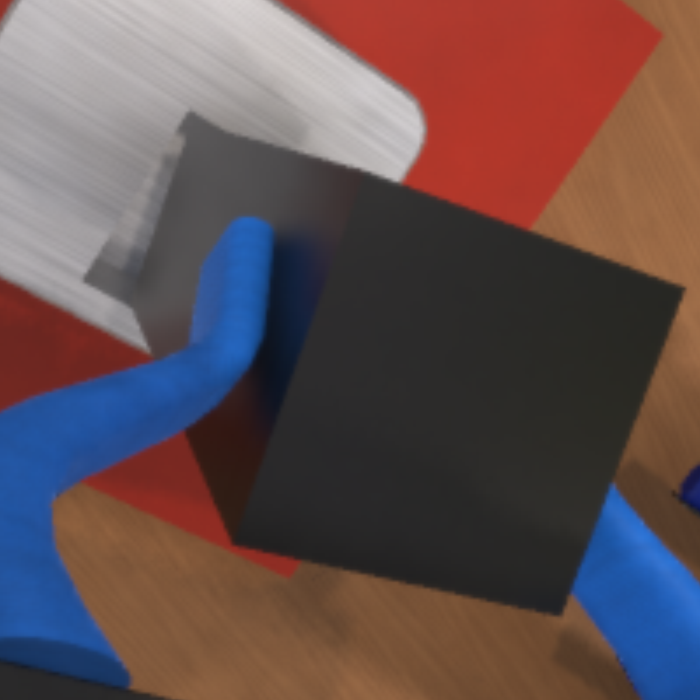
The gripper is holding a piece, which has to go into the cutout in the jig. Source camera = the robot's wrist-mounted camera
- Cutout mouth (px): (222, 246)
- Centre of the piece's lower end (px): (249, 242)
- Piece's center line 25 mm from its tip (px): (274, 260)
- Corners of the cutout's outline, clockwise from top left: (189, 109), (357, 214), (252, 372), (81, 281)
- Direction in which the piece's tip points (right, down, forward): [-0.30, -0.17, 0.94]
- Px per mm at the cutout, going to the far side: 4.1
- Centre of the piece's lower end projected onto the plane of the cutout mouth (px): (242, 226)
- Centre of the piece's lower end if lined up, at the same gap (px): (228, 264)
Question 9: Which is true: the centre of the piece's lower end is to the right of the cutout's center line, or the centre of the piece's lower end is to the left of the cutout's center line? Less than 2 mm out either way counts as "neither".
Right
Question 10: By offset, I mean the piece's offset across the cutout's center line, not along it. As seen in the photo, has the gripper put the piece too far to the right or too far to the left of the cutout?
It has put it too far to the right.
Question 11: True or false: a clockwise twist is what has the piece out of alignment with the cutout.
False
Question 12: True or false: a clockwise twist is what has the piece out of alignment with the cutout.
False
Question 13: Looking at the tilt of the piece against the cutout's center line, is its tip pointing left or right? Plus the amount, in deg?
6° left
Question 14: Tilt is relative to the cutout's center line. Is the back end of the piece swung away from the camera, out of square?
No
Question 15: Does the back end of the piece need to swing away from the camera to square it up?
Yes
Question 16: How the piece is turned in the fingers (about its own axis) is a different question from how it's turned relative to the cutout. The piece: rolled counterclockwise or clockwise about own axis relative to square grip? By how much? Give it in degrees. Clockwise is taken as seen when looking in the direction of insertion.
4° counterclockwise
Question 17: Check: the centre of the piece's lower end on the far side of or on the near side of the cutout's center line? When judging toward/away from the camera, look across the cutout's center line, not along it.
Near side
